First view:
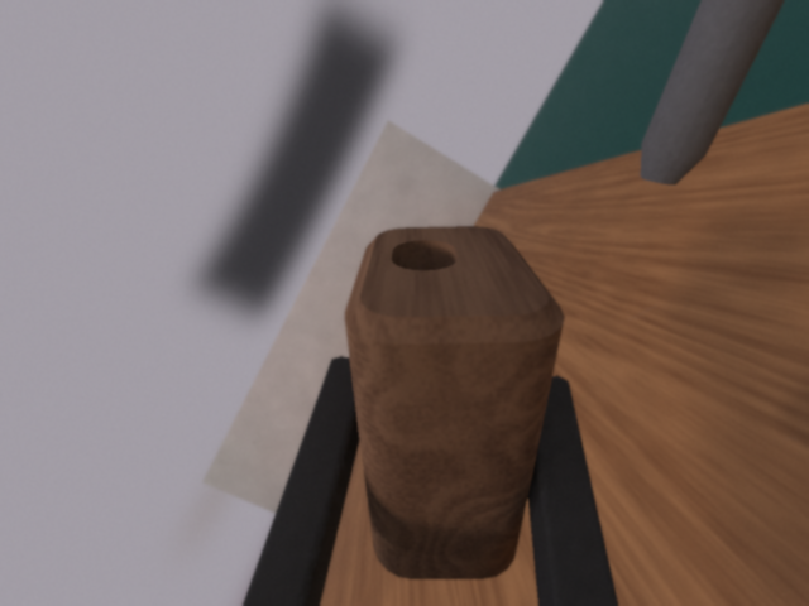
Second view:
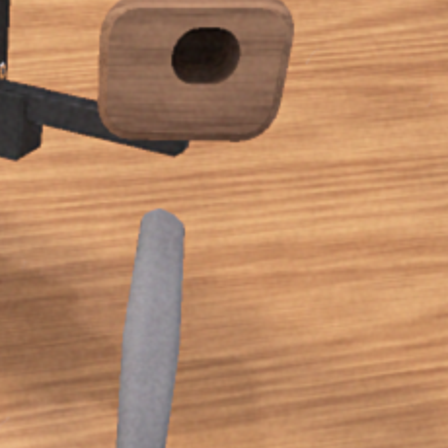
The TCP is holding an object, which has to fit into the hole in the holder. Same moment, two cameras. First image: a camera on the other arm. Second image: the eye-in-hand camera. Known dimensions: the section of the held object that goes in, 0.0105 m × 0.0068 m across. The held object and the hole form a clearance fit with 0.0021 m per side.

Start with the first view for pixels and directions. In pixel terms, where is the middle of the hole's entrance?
[424, 253]
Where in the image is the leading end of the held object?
[657, 180]
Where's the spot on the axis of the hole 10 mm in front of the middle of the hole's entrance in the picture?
[423, 193]
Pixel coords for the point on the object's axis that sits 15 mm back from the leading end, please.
[718, 48]
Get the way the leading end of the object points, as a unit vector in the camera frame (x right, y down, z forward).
[-0.12, 0.85, 0.50]
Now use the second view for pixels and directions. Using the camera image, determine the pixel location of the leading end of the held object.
[163, 218]
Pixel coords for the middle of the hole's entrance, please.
[205, 57]
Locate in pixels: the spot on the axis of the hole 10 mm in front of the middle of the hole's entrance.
[208, 63]
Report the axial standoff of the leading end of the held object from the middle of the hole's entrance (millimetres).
12.3 mm
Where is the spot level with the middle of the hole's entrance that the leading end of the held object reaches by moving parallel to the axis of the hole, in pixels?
[163, 201]
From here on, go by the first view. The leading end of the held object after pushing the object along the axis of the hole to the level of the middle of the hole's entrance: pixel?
[633, 263]
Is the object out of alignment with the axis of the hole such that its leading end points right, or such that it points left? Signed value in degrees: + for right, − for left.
-9
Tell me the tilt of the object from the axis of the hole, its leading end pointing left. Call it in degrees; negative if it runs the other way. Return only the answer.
9
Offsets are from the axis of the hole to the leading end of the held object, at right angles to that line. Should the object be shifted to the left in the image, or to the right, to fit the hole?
It should be shifted to the left.
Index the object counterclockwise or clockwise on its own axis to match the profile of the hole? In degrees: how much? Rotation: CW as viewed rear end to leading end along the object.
Counterclockwise, 24°
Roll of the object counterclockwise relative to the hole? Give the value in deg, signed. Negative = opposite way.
-24
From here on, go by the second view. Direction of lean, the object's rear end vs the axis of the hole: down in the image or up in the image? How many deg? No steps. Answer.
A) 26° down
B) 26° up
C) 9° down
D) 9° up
C
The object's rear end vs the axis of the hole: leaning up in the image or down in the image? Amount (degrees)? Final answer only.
Down, 9°
